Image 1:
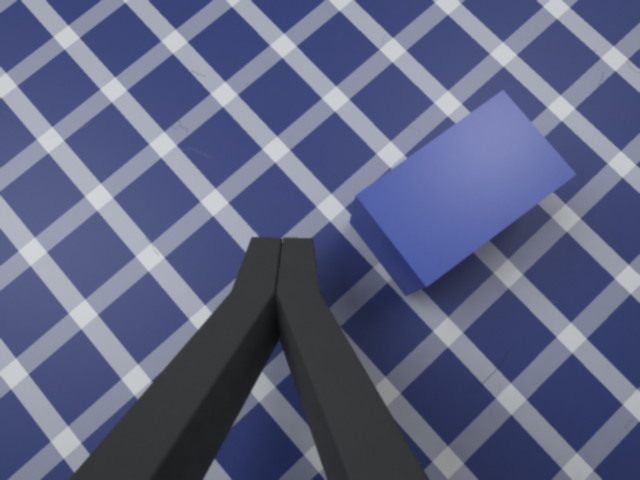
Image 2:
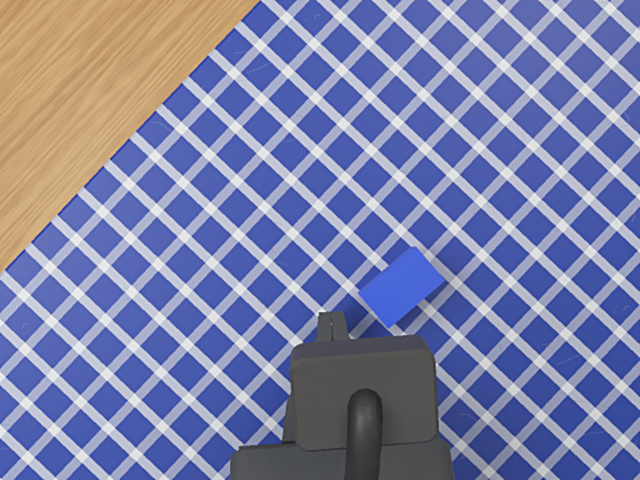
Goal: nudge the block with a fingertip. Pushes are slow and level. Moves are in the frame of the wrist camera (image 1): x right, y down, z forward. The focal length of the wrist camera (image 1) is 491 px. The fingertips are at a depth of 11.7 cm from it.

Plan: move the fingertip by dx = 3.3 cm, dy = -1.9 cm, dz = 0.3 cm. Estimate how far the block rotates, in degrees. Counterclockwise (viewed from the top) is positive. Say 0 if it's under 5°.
-24

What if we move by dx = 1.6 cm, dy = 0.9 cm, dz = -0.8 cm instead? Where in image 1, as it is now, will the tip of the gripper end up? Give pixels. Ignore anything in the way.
[353, 307]

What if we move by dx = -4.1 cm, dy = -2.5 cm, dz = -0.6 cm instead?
[99, 154]

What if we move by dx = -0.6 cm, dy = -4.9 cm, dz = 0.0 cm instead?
[259, 59]
